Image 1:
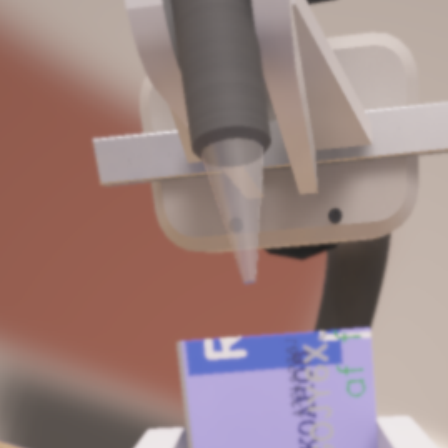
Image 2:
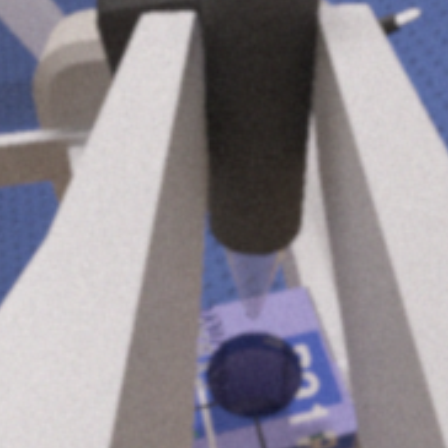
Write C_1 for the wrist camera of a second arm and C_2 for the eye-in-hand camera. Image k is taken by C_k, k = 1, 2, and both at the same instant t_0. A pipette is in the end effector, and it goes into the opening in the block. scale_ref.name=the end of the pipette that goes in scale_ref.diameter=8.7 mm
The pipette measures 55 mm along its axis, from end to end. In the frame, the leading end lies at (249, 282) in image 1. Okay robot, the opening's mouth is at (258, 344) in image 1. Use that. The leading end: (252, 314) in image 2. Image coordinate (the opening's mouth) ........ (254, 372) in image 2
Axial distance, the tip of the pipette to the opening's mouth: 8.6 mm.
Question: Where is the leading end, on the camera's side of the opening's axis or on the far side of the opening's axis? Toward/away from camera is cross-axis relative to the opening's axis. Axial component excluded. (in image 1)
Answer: Camera's side
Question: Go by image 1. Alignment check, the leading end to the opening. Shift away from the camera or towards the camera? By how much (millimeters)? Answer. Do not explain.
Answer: 3 mm away
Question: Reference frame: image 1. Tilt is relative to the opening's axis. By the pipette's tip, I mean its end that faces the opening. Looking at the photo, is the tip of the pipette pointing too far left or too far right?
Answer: It's pointing too far right.
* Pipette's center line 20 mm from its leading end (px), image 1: (230, 134)
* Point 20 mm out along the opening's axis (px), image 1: (245, 206)
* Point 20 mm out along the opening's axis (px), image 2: (251, 280)
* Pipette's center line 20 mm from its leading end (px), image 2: (255, 211)
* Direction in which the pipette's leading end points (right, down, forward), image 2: [-0.03, 0.78, 0.63]
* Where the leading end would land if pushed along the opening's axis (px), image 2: (254, 351)
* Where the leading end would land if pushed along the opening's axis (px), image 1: (255, 342)
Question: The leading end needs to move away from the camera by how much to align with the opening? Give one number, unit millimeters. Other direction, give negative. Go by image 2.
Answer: -3
